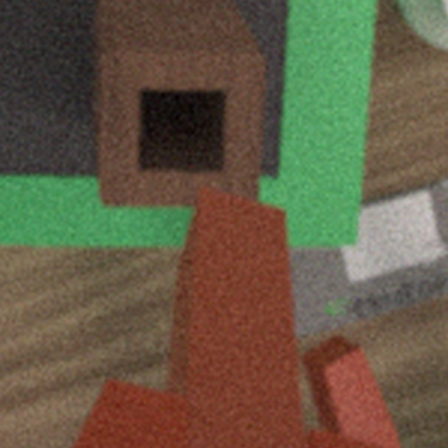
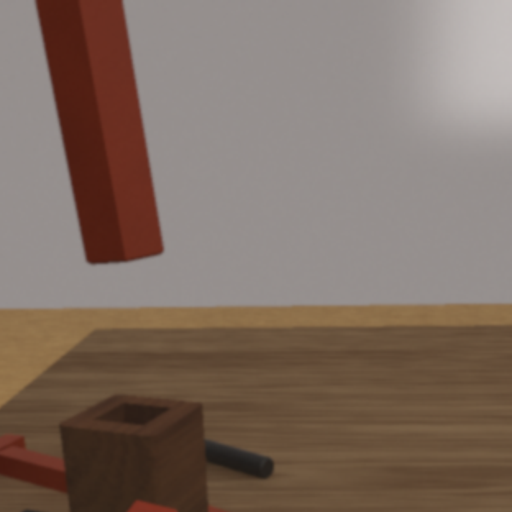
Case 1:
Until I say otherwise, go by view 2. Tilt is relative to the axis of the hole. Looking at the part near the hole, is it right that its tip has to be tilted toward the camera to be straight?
No
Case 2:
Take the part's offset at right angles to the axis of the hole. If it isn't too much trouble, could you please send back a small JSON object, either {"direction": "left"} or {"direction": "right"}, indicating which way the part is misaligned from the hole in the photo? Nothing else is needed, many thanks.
{"direction": "right"}
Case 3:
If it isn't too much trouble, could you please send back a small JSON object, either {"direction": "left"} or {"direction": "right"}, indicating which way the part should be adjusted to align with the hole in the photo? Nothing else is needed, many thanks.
{"direction": "left"}
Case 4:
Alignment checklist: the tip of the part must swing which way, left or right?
left
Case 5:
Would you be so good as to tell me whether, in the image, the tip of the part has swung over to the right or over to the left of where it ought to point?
It has swung 5.5° over to the right.
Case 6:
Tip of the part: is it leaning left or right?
Right.
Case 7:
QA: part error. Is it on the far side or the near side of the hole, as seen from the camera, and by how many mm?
Near side, 5 mm
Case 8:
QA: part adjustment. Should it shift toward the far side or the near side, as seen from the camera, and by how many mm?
Far side, 5 mm
